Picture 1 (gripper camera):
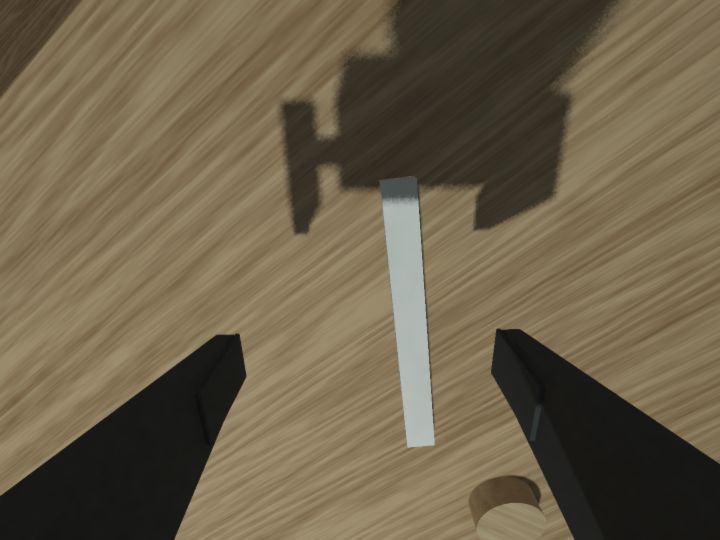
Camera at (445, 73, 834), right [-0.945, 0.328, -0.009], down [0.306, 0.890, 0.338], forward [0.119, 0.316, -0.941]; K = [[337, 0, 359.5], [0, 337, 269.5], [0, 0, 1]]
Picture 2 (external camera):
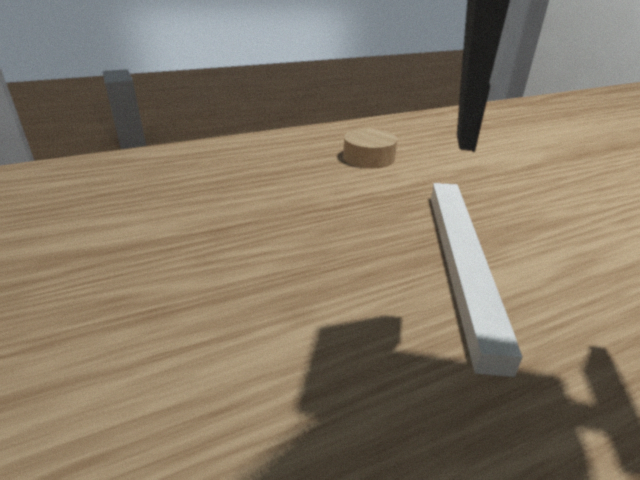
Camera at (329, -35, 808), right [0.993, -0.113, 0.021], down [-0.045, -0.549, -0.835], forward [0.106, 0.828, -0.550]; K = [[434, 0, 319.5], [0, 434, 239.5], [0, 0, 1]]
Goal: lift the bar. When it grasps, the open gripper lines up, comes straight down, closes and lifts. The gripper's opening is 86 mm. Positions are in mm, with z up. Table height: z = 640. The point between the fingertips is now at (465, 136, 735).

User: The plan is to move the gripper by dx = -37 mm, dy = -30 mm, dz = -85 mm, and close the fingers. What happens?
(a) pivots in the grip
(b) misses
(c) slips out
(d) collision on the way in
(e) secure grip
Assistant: e

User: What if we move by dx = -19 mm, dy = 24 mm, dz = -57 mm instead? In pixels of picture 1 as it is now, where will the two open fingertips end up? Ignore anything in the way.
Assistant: (332, 319) and (497, 316)

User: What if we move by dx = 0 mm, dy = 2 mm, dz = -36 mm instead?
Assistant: (272, 313) and (465, 309)

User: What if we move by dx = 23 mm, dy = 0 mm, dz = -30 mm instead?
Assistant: (218, 330) and (414, 326)

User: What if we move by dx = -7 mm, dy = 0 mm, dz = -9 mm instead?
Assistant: (268, 336) and (503, 331)

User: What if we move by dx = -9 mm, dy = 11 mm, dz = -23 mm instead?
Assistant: (293, 337) and (499, 333)

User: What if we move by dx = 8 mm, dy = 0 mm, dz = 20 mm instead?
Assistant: (195, 402) and (490, 398)

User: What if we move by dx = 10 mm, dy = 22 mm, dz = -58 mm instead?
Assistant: (280, 330) and (442, 327)

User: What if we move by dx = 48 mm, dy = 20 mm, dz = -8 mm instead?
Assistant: (166, 417) and (378, 414)
